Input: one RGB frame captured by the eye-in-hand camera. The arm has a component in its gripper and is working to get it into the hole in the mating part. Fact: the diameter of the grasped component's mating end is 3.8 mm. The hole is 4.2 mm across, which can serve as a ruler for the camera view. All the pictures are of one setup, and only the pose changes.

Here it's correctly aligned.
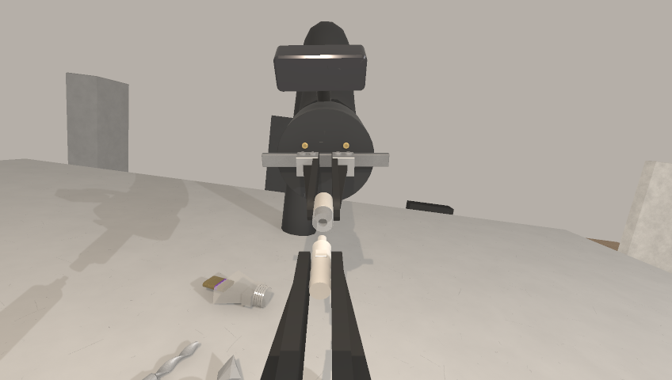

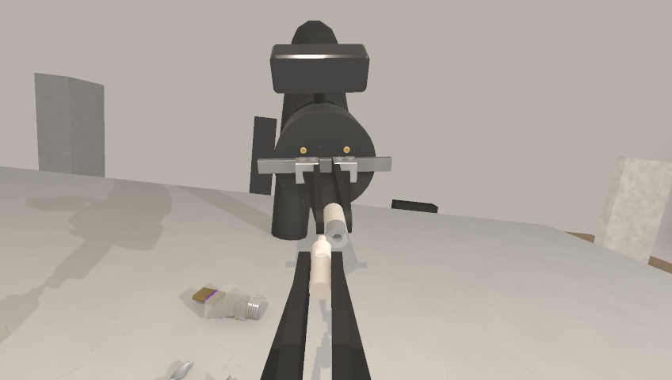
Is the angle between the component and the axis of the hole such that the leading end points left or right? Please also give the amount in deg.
right, 3 degrees
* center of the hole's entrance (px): (337, 238)
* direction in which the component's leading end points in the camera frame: [0.00, -0.37, 0.93]

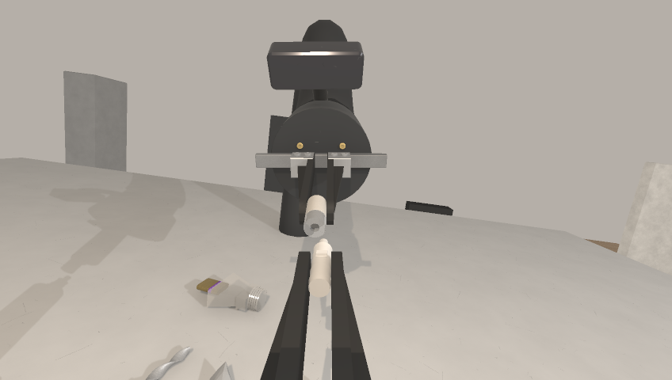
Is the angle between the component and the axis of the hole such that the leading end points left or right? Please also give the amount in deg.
right, 2 degrees
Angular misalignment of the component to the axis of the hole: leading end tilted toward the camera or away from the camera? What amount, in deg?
away, 5 degrees
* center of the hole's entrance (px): (314, 227)
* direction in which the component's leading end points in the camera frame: [0.02, -0.29, 0.96]

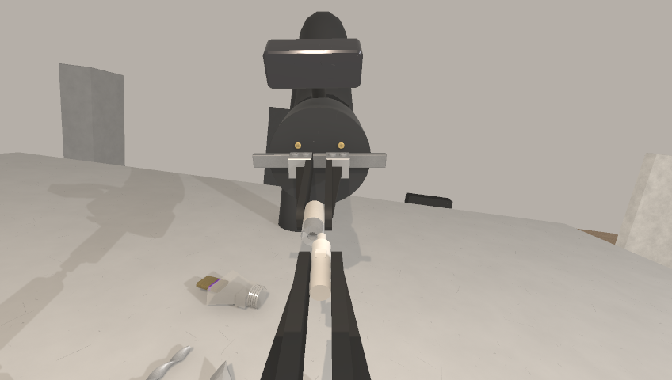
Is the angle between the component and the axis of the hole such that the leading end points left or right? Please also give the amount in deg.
0 degrees
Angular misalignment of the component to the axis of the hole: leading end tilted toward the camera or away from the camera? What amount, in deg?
toward, 2 degrees
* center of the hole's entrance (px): (312, 236)
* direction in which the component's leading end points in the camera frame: [-0.01, -0.43, 0.90]

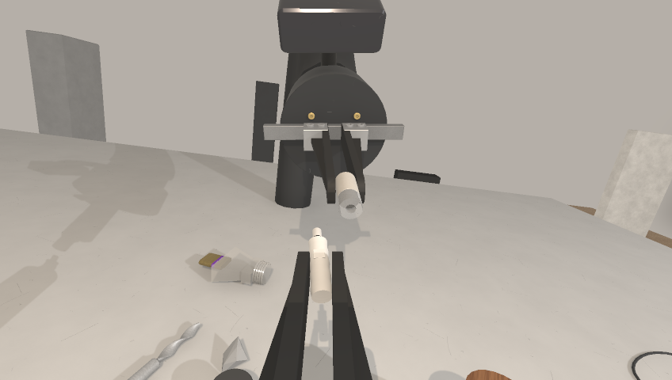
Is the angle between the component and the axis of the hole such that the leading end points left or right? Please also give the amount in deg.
left, 2 degrees
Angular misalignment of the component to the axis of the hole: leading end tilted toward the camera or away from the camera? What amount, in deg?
toward, 7 degrees
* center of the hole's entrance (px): (350, 208)
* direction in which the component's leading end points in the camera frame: [-0.09, -0.57, 0.82]

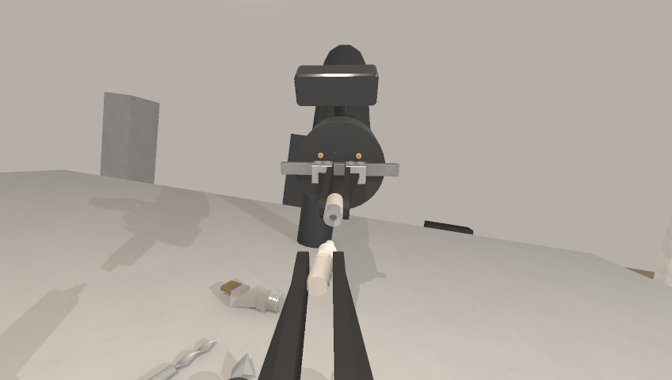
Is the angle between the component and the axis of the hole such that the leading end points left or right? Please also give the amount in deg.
right, 5 degrees
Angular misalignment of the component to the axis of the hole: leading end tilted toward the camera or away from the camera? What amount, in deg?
away, 4 degrees
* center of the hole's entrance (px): (332, 218)
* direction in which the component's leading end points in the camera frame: [0.13, -0.24, 0.96]

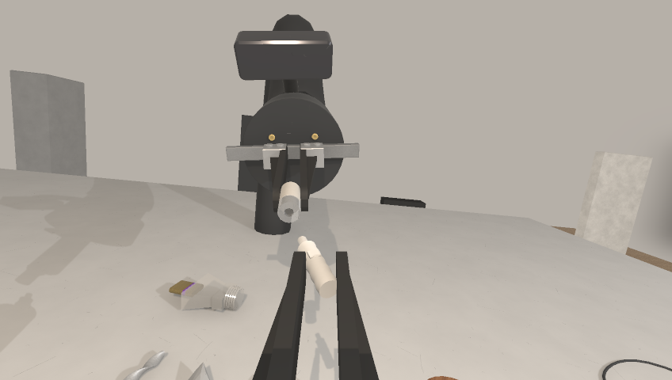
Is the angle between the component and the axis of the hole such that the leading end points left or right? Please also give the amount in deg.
left, 16 degrees
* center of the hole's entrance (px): (289, 212)
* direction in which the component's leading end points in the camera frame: [-0.36, -0.36, 0.86]

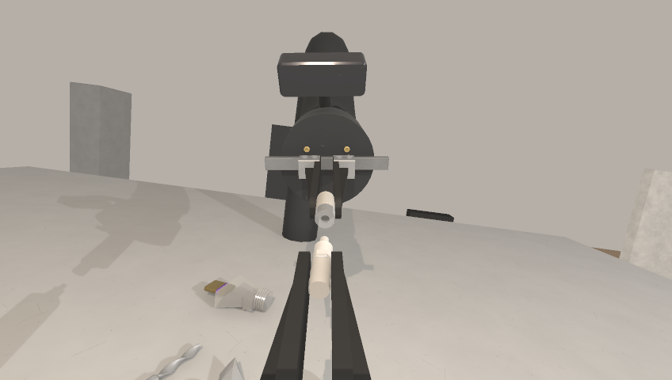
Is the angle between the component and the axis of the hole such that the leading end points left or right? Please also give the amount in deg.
right, 2 degrees
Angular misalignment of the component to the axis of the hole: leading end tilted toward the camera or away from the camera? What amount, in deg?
0 degrees
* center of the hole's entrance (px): (325, 219)
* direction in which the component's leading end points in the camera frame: [0.04, -0.35, 0.94]
